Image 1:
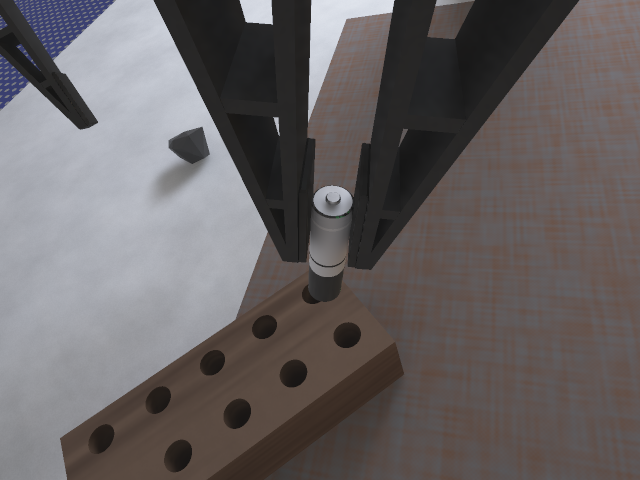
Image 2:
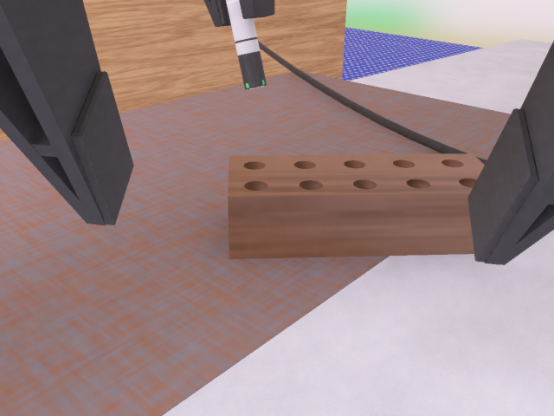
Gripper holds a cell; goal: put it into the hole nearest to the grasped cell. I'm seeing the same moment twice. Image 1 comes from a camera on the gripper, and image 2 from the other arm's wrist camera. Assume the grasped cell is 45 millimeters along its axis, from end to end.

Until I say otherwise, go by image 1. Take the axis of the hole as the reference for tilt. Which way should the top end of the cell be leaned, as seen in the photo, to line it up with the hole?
Left
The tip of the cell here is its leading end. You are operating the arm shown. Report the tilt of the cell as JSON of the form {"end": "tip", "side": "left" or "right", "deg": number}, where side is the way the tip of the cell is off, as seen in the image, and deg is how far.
{"end": "tip", "side": "left", "deg": 13.9}
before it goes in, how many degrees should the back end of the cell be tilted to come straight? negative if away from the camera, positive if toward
-9.8°
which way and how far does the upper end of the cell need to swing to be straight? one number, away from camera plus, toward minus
+9.8°
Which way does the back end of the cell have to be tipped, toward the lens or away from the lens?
Away from the lens
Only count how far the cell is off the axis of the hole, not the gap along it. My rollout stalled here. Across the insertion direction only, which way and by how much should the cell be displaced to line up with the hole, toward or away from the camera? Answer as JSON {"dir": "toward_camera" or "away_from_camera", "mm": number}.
{"dir": "away_from_camera", "mm": 2.2}
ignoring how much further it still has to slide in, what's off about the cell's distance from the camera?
it's too close
